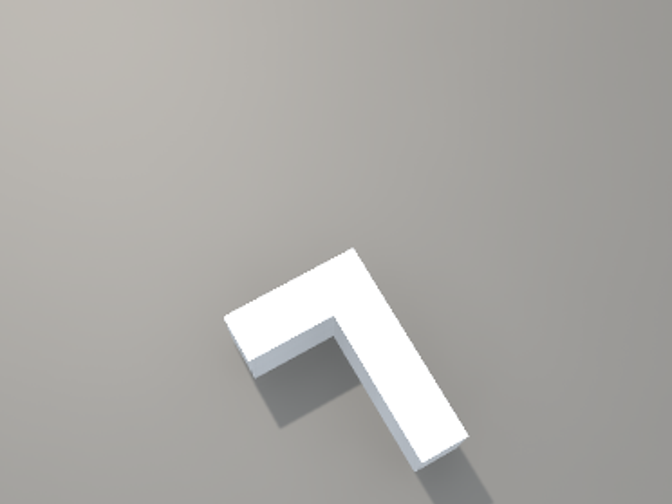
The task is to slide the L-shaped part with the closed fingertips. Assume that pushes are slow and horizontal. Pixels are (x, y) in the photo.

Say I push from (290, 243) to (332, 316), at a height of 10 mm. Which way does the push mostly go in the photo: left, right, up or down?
down

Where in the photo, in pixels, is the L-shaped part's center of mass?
(352, 350)

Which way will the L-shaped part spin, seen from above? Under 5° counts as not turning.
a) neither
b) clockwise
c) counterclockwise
a
